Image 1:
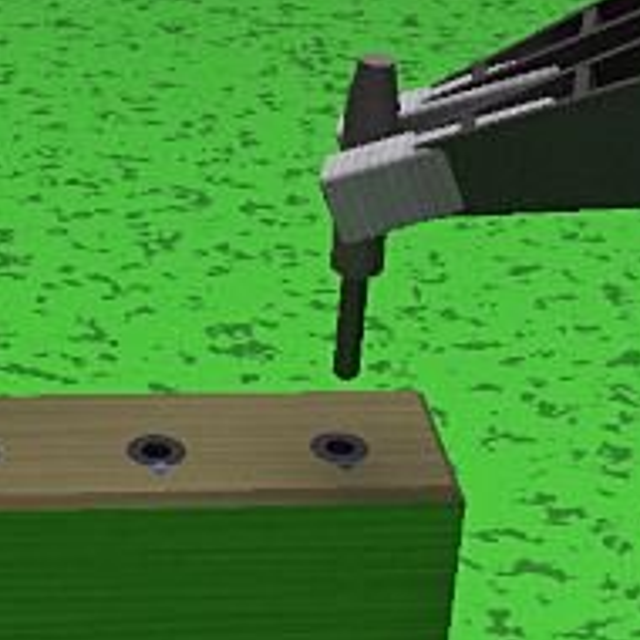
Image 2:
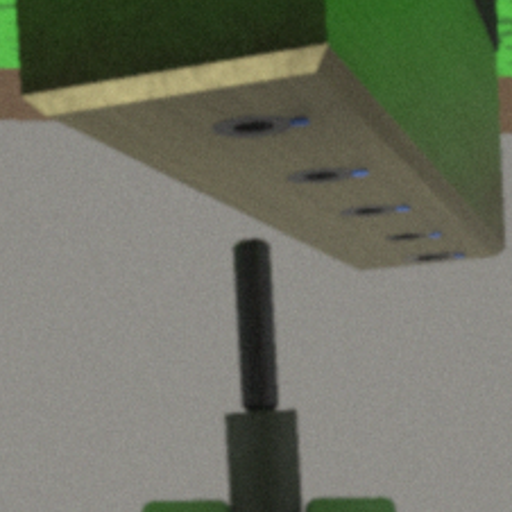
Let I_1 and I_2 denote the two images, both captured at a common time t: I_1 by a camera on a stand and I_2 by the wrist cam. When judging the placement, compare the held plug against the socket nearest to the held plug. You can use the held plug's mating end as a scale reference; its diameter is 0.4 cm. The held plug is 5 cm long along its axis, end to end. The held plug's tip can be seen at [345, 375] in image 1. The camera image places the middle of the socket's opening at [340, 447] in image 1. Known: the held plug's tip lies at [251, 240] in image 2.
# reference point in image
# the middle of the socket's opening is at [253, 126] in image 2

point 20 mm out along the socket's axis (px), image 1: [352, 329]
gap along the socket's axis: 11.7 mm
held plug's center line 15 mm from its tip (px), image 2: [259, 383]

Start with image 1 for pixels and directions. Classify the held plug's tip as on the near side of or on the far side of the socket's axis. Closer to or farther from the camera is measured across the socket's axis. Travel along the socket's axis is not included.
far side
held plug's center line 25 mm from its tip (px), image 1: [360, 222]
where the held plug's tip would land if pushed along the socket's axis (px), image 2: [244, 128]
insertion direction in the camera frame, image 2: [-0.06, -1.00, -0.05]
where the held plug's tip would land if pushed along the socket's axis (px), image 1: [338, 444]
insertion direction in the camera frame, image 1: [-0.08, 0.90, 0.42]
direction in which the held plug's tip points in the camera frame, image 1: [-0.08, 0.90, 0.42]
